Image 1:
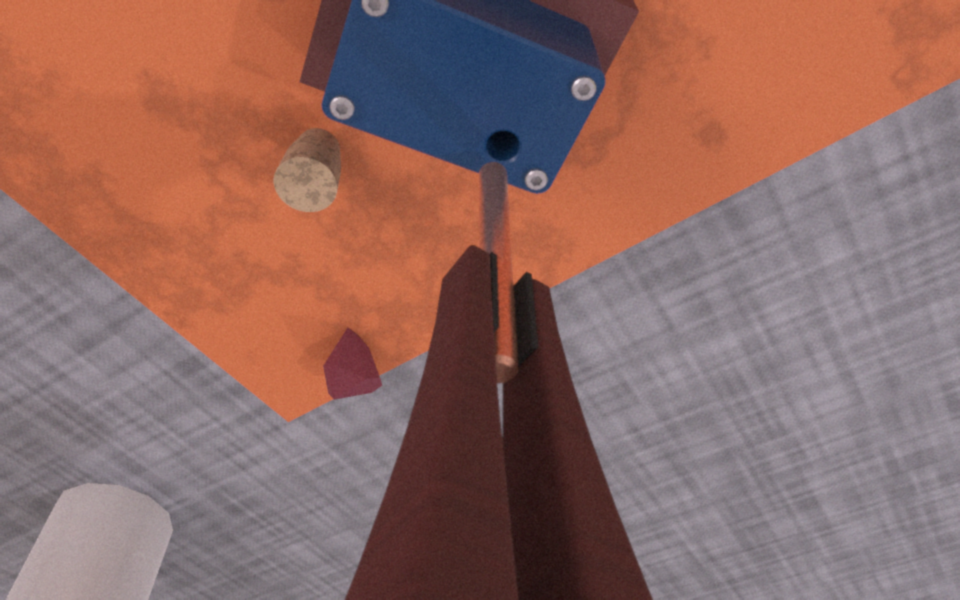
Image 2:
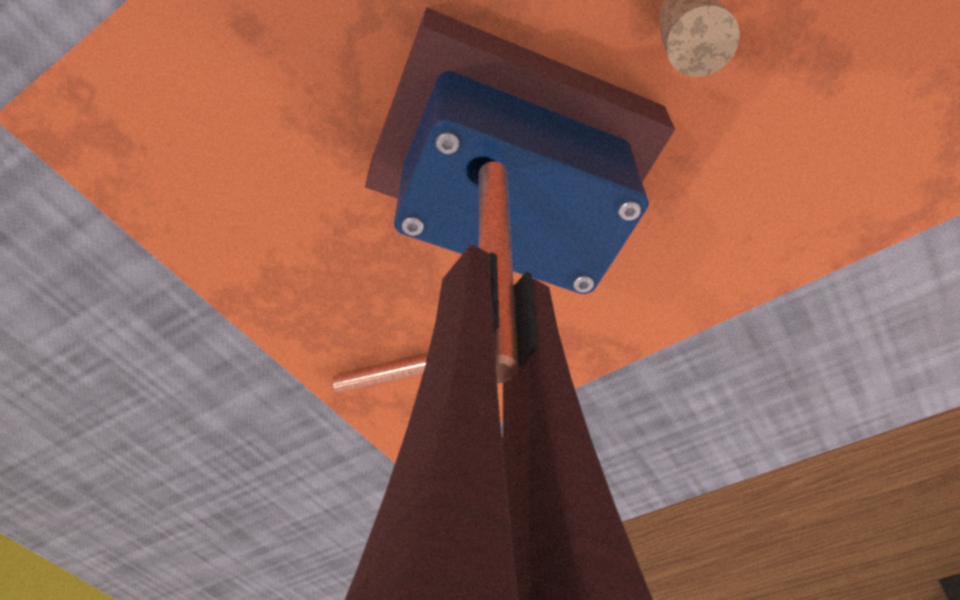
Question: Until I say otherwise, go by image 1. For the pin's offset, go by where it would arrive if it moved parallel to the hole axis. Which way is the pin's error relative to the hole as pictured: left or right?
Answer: Left
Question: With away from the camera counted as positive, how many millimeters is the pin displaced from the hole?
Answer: 4 mm
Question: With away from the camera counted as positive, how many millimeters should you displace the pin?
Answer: -4 mm
